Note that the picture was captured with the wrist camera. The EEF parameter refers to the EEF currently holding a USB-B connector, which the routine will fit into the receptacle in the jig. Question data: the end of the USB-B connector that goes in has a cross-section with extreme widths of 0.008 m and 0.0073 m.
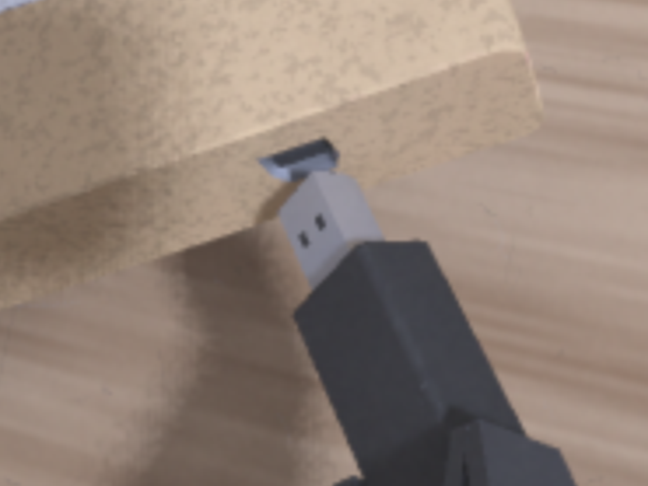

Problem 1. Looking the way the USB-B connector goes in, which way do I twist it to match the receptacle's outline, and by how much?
Clockwise, 35°

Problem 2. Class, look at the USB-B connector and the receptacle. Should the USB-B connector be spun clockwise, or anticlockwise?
clockwise

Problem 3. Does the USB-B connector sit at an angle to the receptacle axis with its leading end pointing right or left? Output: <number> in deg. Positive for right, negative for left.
-11

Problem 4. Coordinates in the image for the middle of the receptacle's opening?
(303, 162)

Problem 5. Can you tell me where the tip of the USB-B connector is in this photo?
(318, 191)

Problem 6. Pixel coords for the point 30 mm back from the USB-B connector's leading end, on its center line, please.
(425, 417)

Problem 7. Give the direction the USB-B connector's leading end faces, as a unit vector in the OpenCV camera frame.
[-0.45, -0.81, 0.38]

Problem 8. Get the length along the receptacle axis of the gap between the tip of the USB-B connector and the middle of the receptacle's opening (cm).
0.30 cm

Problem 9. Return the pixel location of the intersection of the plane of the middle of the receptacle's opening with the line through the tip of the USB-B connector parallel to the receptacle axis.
(314, 169)

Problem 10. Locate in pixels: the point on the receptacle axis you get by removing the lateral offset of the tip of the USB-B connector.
(307, 184)

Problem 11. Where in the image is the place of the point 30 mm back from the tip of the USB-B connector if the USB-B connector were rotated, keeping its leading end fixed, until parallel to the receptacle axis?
(373, 438)
